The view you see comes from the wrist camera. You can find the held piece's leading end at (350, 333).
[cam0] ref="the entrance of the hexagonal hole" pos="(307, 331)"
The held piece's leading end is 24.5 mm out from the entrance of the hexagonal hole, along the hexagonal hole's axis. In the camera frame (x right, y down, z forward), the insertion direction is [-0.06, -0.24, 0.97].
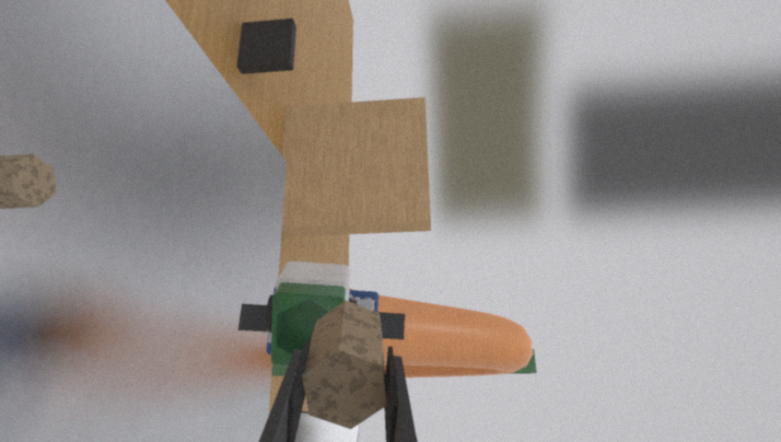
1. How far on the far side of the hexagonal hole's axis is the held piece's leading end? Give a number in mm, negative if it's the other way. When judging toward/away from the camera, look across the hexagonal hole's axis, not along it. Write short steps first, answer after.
Leading end at (350, 333), hexagonal hole at (307, 331)
Gap along the axis ≈ 24.5 mm
Pushed straight in, it lands at (352, 306)
Its miss has a component of 31.7 px toward the camera
Scale that way ≈ 2.06 px/mm
Offset = 31.7 / 2.06 = 15.4 mm
=> -15.4
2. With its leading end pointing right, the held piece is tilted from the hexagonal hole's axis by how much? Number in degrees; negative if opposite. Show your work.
Leading end at (350, 333)
30 mm back along its center line: (346, 379)
If it were straight, that would be at (347, 379)
The difference has a component of 1.0 px left
At about 3.12 px/mm, that's 1.0 / 3.12 = 0.3 mm
Its tail end leans asin(0.3 / 30) = 1° that way, so its leading end points right
=> 1
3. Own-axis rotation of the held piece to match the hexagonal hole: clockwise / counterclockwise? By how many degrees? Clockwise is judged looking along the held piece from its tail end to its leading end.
clockwise, 11°
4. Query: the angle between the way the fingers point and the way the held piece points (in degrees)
0°
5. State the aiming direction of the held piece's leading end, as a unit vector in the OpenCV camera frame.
[-0.05, -0.24, 0.97]
